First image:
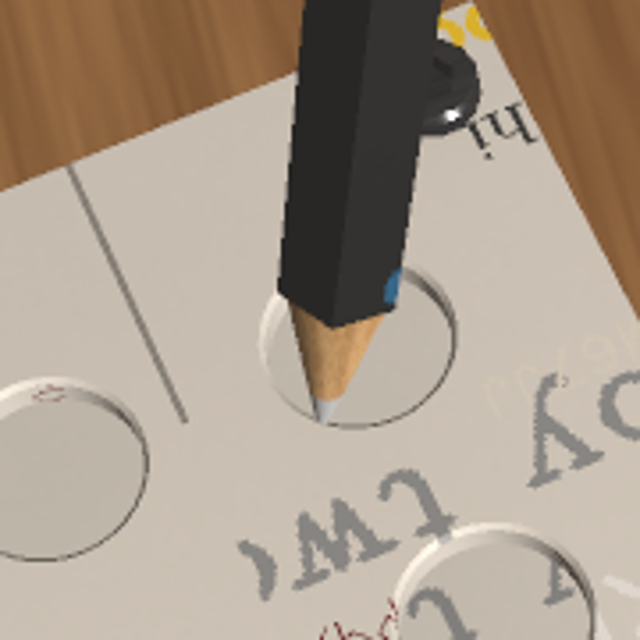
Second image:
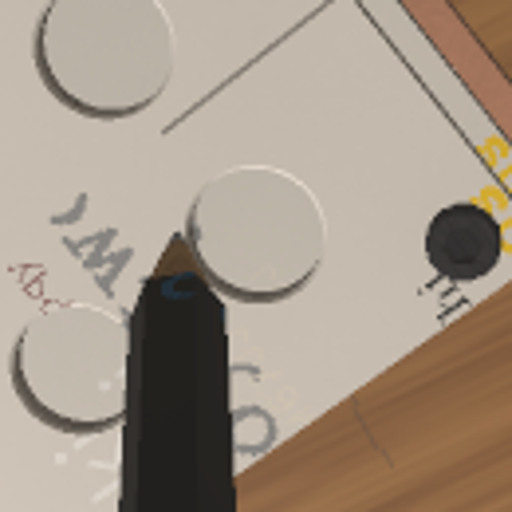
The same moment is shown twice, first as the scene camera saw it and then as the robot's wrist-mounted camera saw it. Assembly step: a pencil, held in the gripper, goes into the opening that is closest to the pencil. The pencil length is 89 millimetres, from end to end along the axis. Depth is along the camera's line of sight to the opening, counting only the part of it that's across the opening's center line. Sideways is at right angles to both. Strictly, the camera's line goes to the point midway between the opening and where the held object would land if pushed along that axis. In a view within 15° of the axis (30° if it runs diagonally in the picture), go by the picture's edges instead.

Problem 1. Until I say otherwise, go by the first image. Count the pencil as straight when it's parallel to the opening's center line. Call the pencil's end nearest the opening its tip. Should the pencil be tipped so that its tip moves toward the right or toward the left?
Its tip should move toward the right.
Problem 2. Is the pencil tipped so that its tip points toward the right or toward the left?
Its tip points toward the left.
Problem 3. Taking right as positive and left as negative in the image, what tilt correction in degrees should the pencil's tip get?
11°
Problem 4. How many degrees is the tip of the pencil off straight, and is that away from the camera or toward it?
5°, toward the camera
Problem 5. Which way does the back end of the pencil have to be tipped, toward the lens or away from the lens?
Toward the lens
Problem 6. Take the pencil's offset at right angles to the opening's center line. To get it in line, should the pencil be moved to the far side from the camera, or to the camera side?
To the far side from the camera, 5.9 mm.
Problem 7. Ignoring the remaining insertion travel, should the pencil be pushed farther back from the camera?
Yes.
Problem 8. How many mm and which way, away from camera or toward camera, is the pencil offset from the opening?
5.9 mm toward the camera.
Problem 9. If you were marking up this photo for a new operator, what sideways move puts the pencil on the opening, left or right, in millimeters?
Right, 3.5 mm
